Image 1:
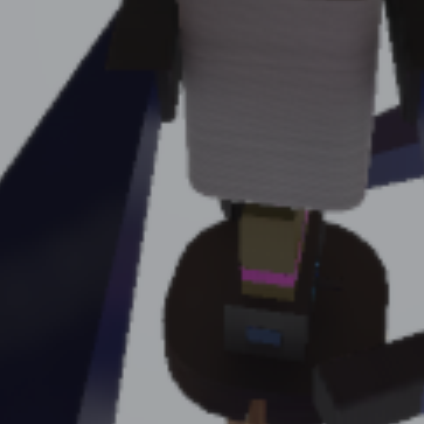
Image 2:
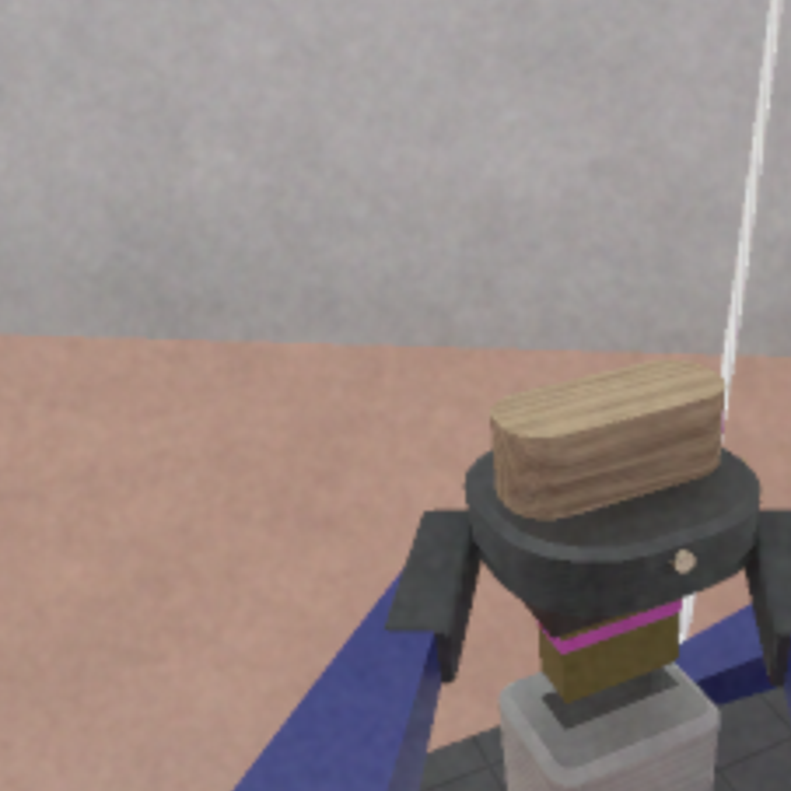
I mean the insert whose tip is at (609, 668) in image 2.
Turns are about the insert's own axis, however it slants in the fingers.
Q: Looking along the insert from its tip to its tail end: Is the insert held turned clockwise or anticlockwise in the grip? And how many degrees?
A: clockwise, 30°
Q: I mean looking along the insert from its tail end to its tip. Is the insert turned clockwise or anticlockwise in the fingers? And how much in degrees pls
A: anticlockwise, 30°
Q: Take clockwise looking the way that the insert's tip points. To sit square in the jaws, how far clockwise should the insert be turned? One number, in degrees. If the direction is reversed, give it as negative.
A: +30
